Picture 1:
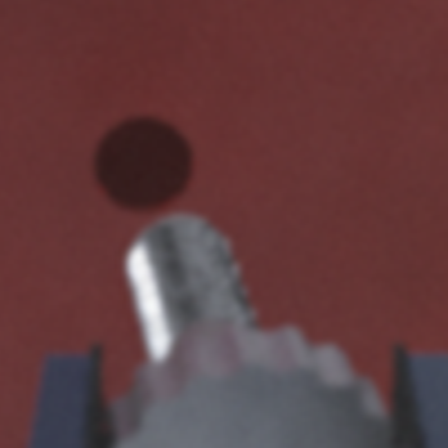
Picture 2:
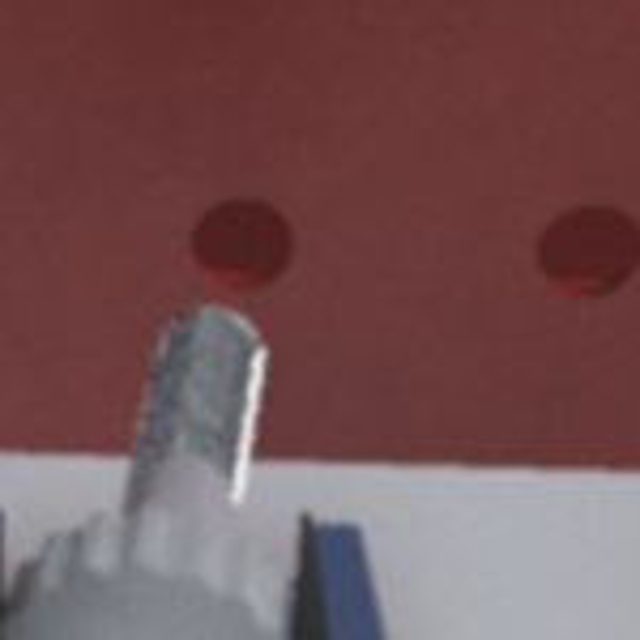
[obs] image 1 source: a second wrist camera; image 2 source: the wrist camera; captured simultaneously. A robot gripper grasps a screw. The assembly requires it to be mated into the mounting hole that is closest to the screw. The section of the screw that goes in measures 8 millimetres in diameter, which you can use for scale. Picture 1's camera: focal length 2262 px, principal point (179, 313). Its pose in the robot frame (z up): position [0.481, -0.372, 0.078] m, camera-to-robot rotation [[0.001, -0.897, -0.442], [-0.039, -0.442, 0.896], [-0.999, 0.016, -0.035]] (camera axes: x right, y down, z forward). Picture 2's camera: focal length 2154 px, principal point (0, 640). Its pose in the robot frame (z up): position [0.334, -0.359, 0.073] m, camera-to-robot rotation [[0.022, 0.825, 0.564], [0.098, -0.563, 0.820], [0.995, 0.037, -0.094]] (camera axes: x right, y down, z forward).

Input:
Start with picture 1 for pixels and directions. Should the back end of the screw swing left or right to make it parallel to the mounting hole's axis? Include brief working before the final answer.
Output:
Tip at (179, 261)
30 mm back along its center line: (232, 429)
If it were straight, that would be at (197, 417)
The difference has a component of 33.6 px right
At about 15.41 px/mm, that's 33.6 / 15.41 = 2.2 mm
Its back end leans asin(2.2 / 30) = 4° that way, so its tip points left
So: left

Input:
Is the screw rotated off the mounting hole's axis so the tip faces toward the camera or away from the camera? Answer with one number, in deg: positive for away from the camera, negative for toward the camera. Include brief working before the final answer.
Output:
If it were straight, the screw would be seen about 20° from end-on
It's seen about 22° from end-on
Its back end leans 22 - 20 = 2° away from the camera, so its tip points toward the camera
So: -2

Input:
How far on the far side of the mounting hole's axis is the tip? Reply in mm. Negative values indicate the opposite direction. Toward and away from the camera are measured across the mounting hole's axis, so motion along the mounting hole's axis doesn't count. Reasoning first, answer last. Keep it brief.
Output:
Picture 1: tip at (179, 261), mounting hole at (143, 165)
Picture 2: tip at (209, 351), mounting hole at (241, 244)
Let g be the gap along the axis, d the offset away from picture 1's camera, and s the offset to the right in picture 1
s ≈ 2.1 mm
In picture 1 it looks 7.6 mm out along the axis: 0.3 g + 0.95 d - 0.02 s = 7.6
In picture 2 it looks 7.8 mm out along the axis: 0.49 g - 0.87 d + 0.06 s = 7.8
Solving: g = 19.2 mm, d = 2.0 mm
So: 2.0

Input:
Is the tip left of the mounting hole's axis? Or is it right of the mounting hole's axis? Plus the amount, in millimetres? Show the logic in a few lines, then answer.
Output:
Tip at (179, 261), mounting hole at (143, 165)
Gap along the axis ≈ 19.3 mm
Pushed straight in, it lands at (170, 185)
Its miss has a component of 24.7 px right
Scale that way ≈ 11.77 px/mm
Offset = 24.7 / 11.77 = 2.1 mm
So: right, 2.1 mm

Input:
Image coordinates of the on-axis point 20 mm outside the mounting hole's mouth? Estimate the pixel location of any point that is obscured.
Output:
(150, 243)

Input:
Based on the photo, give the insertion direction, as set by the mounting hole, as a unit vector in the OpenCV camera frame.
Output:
[-0.04, -0.36, 0.93]

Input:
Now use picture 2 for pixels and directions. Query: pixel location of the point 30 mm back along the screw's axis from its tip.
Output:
(164, 587)

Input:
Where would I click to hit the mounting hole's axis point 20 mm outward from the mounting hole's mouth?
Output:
(238, 377)

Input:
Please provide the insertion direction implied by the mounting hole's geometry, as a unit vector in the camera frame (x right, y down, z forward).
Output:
[0.10, -0.64, 0.77]

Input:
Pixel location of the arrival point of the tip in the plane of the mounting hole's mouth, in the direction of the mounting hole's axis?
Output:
(214, 224)
